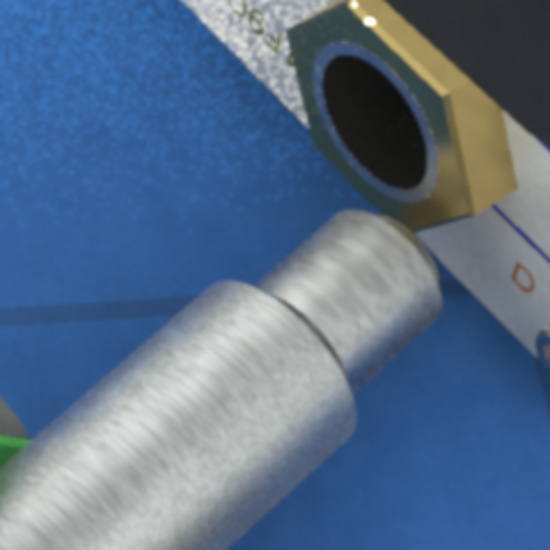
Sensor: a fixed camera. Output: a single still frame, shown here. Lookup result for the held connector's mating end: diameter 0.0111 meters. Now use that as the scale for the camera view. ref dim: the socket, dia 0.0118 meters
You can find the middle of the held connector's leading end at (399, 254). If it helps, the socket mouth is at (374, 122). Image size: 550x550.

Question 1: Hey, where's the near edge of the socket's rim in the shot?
(407, 99)

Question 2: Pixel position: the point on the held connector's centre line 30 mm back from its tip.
(132, 492)

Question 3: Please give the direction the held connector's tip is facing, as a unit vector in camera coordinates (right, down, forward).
[0.74, -0.57, 0.37]

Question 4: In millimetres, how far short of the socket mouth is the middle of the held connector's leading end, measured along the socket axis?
1.8 mm

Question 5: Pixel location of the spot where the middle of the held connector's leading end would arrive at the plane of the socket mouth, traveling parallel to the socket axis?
(416, 243)

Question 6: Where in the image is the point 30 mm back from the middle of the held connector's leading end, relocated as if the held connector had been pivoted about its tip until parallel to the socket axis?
(96, 447)

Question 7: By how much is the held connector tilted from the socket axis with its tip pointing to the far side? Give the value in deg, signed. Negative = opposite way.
1

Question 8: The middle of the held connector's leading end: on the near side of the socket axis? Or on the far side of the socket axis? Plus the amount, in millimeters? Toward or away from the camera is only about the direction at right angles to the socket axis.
far side, 4.9 mm

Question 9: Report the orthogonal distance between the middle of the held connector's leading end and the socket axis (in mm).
10.8 mm
